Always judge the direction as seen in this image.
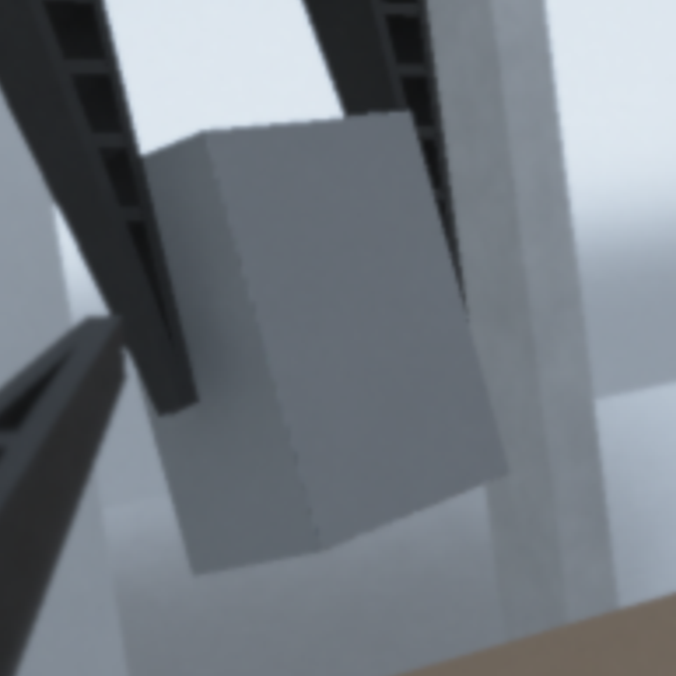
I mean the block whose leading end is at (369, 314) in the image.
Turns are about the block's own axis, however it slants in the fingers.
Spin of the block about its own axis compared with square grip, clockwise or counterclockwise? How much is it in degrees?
counterclockwise, 5 deg

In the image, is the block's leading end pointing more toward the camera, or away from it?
toward

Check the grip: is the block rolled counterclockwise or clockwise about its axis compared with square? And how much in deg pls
counterclockwise, 5 deg
